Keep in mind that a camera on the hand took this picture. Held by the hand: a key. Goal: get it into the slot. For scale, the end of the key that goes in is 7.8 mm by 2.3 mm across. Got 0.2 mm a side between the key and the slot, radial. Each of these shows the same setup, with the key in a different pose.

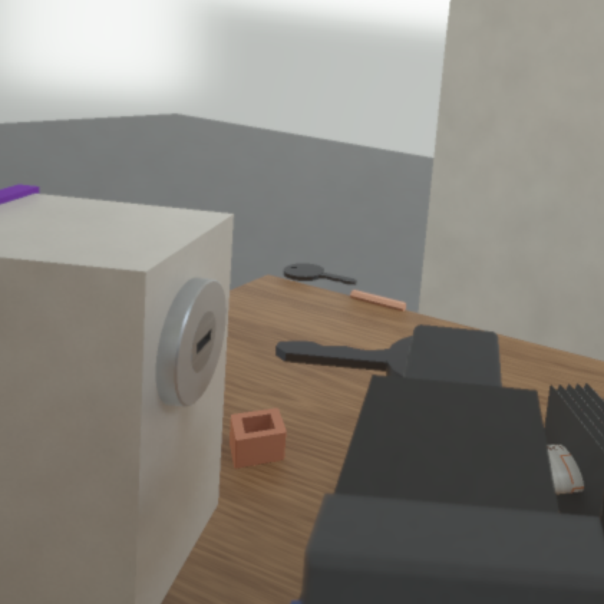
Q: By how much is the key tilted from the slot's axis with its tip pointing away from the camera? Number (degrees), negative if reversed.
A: 0
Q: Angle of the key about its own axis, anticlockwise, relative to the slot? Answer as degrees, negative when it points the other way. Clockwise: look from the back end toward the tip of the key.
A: 0

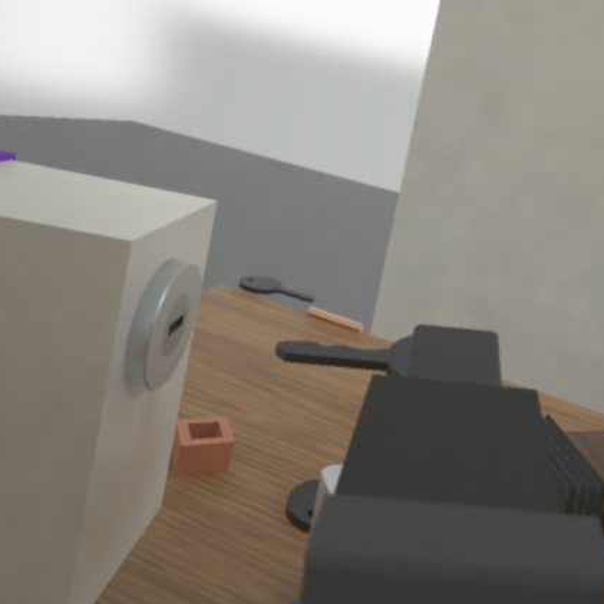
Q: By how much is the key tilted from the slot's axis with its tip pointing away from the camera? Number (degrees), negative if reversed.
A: 4
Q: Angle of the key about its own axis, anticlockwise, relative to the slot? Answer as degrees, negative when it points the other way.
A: 4

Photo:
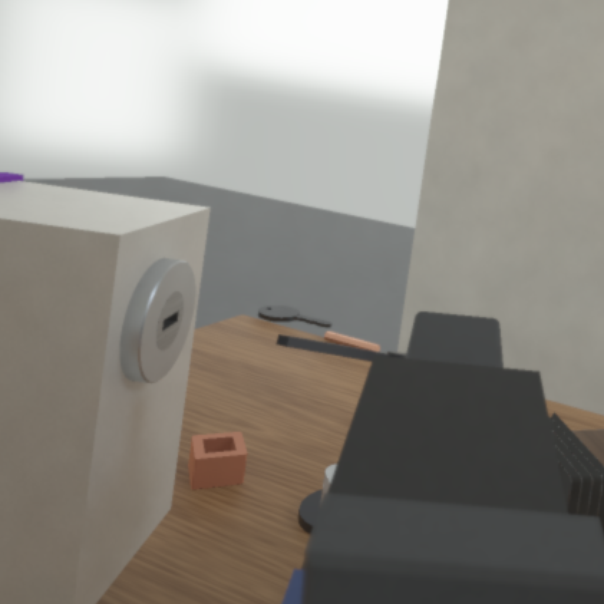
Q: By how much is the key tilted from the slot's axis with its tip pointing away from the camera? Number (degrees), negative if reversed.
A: -1
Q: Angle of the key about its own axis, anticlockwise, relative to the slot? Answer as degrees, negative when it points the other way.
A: -18

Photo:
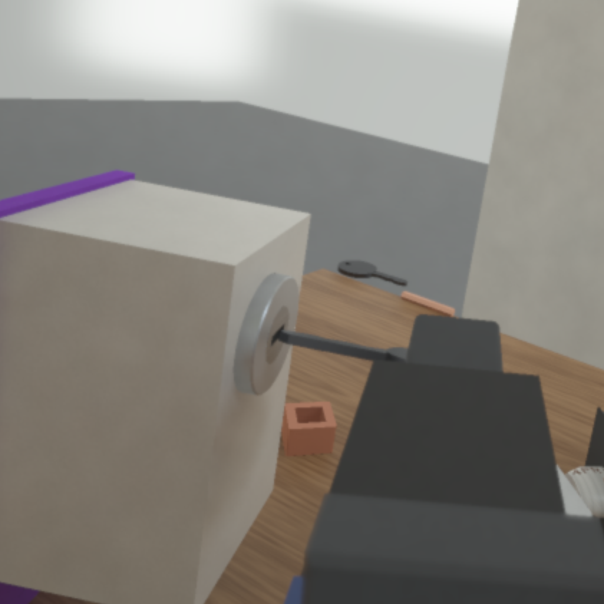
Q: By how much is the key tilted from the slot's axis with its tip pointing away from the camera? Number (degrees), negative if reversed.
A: 0
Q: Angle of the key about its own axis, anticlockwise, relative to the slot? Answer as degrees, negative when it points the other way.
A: -19

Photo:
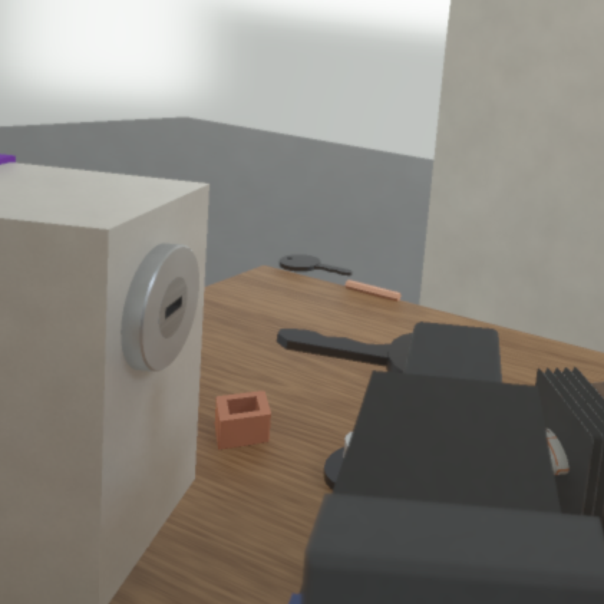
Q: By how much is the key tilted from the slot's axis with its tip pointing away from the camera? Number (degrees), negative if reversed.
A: -3
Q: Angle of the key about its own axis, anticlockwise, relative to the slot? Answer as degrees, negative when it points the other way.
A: 0

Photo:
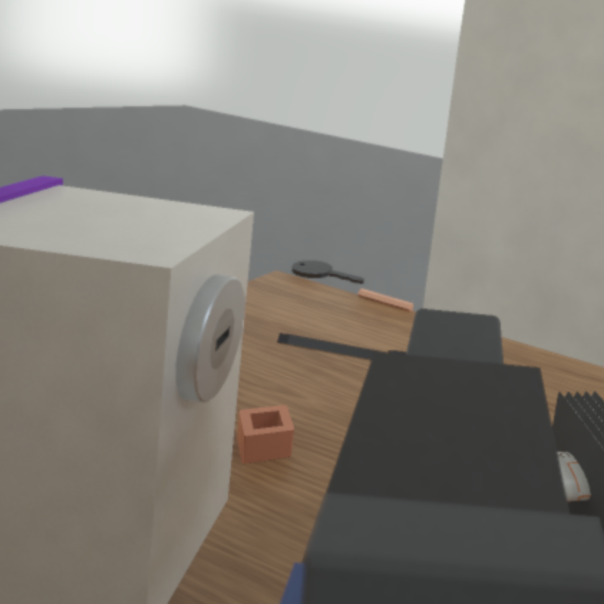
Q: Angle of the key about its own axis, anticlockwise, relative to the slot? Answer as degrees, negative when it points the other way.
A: -30

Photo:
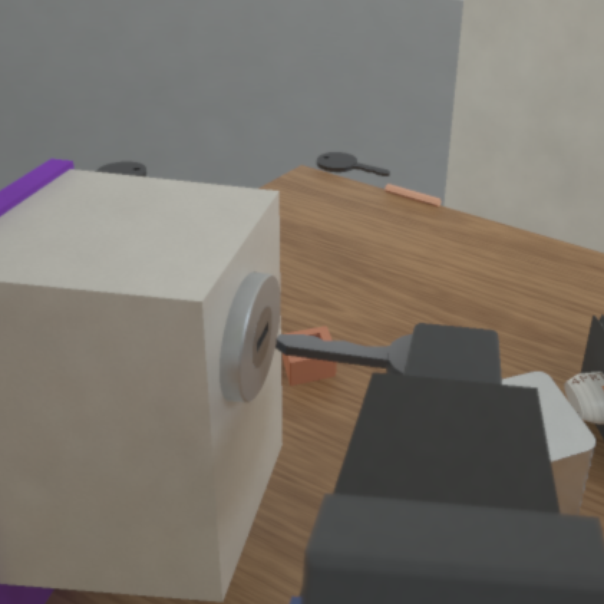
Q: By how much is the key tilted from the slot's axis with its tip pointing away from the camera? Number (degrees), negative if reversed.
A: -2
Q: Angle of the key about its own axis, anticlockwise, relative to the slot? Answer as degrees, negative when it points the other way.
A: -14

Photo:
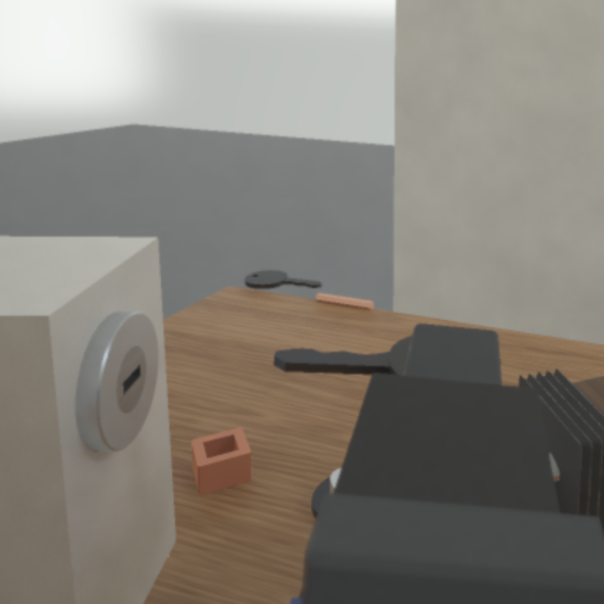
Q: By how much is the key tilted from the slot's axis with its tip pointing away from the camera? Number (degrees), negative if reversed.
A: -3
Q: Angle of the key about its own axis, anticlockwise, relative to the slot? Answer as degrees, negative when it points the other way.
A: 1
